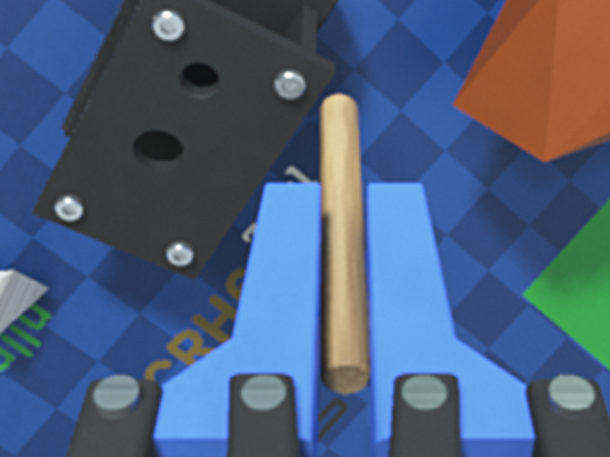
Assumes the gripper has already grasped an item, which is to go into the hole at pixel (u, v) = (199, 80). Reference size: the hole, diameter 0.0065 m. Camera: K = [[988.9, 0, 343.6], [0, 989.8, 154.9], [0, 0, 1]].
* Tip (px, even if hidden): (339, 108)
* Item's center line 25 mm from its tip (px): (341, 202)
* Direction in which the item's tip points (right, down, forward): [-0.02, -0.60, 0.80]
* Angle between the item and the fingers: 1°
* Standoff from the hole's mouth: 3 mm
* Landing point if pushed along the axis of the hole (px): (339, 99)
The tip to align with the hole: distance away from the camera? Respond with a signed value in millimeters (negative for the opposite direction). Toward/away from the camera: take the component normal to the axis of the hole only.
-1
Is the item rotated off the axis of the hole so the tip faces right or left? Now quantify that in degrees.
1° left
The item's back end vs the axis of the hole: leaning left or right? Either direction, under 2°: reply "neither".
neither
